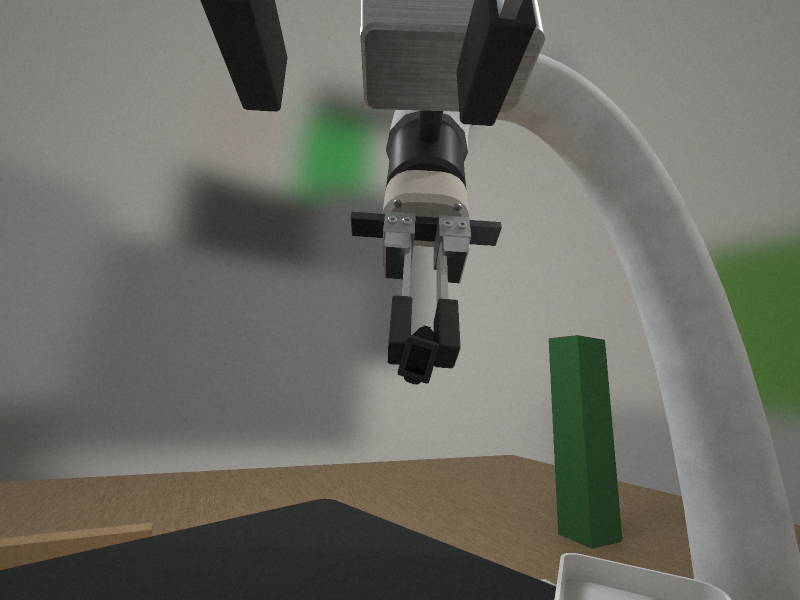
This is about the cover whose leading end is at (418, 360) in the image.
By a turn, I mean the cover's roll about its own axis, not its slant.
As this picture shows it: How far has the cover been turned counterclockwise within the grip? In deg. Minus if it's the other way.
-12
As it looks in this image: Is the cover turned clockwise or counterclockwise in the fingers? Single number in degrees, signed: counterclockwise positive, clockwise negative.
-12
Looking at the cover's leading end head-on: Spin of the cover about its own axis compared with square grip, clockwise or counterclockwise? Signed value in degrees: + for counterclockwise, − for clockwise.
-12
